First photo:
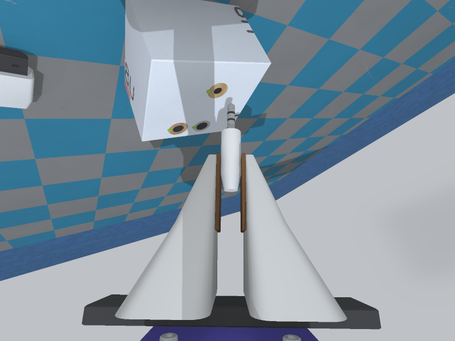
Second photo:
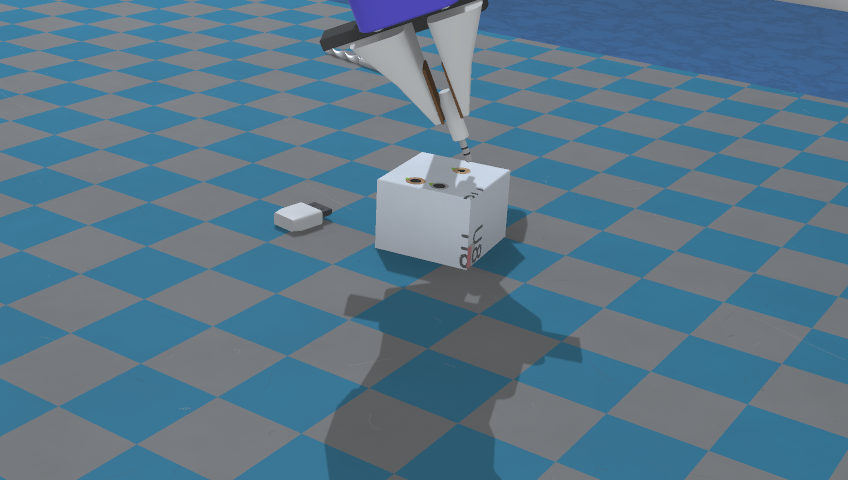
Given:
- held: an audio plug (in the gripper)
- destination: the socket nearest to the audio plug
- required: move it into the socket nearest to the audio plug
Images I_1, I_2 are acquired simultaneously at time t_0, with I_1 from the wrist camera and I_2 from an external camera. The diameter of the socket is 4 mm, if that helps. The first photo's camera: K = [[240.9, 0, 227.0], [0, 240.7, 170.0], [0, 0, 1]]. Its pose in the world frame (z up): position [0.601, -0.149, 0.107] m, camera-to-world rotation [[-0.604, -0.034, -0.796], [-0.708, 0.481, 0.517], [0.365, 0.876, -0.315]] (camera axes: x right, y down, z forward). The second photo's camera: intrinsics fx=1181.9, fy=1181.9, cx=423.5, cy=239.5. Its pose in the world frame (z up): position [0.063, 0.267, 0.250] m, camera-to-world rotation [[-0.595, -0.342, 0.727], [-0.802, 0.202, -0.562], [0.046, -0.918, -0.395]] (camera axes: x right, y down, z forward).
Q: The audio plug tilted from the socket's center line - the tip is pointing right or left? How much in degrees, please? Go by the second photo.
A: right, 22°
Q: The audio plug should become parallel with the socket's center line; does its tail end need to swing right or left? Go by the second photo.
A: right
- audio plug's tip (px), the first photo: (231, 105)
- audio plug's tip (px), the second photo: (469, 161)
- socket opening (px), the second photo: (461, 170)
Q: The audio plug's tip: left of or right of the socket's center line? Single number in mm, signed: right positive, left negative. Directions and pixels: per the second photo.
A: 3.8
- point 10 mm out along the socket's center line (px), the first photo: (225, 108)
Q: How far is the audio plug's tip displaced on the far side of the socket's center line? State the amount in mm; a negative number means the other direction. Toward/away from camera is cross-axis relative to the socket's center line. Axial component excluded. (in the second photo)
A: -3.8
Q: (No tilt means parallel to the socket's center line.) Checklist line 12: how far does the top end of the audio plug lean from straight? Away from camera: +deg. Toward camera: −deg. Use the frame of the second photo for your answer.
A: -3°
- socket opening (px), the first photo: (217, 90)
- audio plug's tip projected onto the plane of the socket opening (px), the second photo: (468, 173)
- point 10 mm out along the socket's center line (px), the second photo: (462, 152)
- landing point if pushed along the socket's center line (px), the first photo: (225, 93)
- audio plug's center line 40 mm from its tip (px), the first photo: (230, 189)
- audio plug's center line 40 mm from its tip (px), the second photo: (444, 91)
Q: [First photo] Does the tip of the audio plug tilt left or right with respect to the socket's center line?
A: right
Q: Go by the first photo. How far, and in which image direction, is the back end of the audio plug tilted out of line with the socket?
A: 22° to the left
